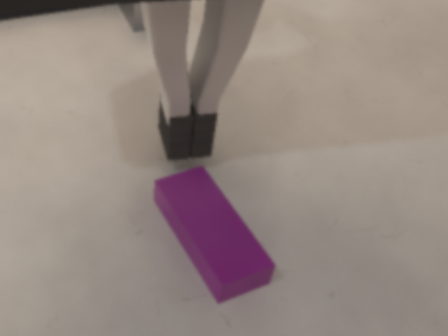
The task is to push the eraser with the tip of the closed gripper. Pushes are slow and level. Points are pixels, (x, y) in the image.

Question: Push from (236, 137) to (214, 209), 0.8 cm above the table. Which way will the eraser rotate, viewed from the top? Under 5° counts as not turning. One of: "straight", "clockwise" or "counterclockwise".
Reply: counterclockwise
